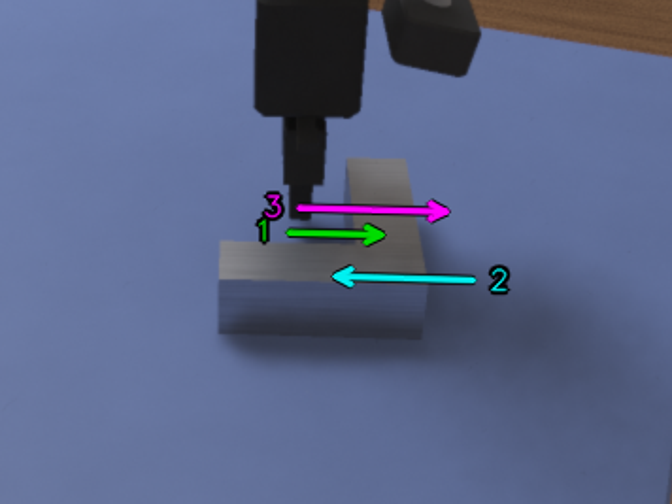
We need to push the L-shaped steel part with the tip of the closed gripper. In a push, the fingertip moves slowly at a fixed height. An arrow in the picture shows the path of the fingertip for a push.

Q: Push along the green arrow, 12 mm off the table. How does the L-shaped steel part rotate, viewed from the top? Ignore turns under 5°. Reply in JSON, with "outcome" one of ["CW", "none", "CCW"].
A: {"outcome": "CW"}
